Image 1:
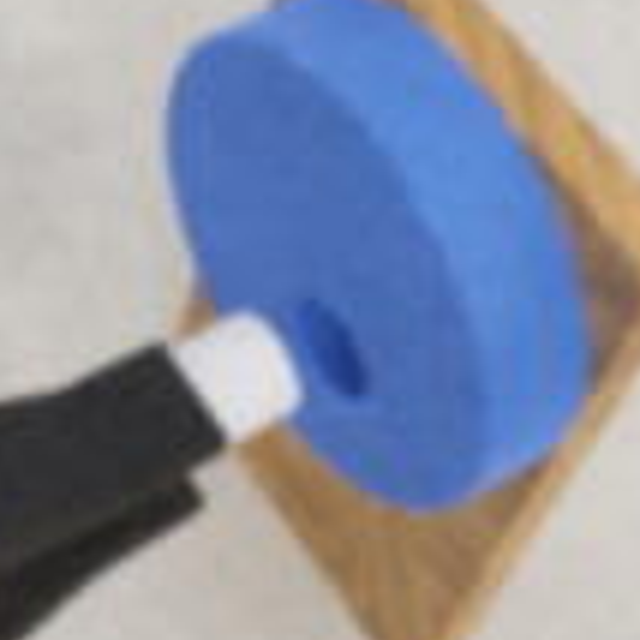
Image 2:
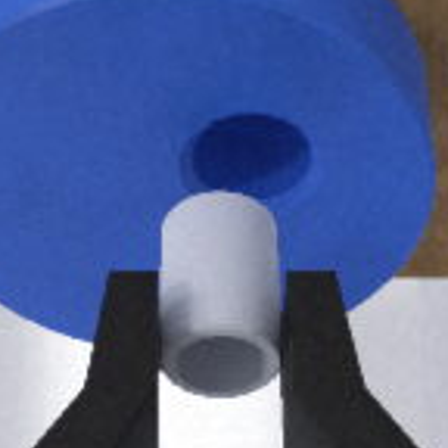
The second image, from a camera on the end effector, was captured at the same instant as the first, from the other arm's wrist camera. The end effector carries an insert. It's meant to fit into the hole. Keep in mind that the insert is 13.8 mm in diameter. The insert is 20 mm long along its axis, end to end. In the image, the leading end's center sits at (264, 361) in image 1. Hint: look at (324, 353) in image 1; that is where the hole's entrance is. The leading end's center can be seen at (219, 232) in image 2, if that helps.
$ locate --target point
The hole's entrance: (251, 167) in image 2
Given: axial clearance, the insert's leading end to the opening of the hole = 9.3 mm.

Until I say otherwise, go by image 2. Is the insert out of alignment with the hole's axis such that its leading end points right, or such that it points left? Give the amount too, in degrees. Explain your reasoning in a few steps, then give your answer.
Leading end at (219, 232)
10 mm back along its center line: (220, 296)
If it were straight, that would be at (217, 297)
The difference has a component of 2.8 px right
At about 8.66 px/mm, that's 2.8 / 8.66 = 0.3 mm
Its back end leans asin(0.3 / 10) = 2° that way, so its leading end points left
Answer: left, 2 deg

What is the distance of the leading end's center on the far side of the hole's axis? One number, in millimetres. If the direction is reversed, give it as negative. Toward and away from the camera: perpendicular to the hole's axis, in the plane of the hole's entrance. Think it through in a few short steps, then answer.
Image 2: leading end at (219, 232), hole at (251, 167)
Image 1: leading end at (264, 361), hole at (324, 353)
Let g be the gap along the axis, d the offset away from image 2's camera, and s the offset to the right in image 2
s ≈ -3.8 mm
In image 2 it looks 7.7 mm out along the axis: 0.71 g + 0.71 d + 0.01 s = 7.7
In image 1 it looks -2.7 mm across the axis (down is positive): -0.95 d + 0.31 s = -2.7
Solving: g = 9.3 mm, d = 1.6 mm
Answer: 1.6

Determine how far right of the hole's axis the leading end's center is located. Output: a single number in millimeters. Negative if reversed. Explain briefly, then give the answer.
Leading end at (219, 232), hole at (251, 167)
Gap along the axis ≈ 9.3 mm
Pushed straight in, it lands at (220, 176)
Its miss has a component of 30.4 px left
Scale that way ≈ 8.08 px/mm
Offset = 30.4 / 8.08 = 3.8 mm
Answer: -3.8
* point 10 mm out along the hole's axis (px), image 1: (262, 387)
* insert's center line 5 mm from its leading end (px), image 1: (233, 379)
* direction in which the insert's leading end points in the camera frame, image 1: [0.85, -0.42, 0.33]
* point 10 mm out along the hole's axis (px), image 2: (250, 227)
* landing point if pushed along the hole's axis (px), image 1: (323, 330)

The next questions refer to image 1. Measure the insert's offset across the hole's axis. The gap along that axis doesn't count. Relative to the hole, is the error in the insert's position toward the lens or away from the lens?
Toward the lens

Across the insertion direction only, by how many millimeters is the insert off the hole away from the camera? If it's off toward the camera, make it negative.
-3.1 mm

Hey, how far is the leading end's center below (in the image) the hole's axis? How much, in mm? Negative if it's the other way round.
-2.7

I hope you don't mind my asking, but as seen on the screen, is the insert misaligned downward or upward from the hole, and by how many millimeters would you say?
Upward, 2.7 mm
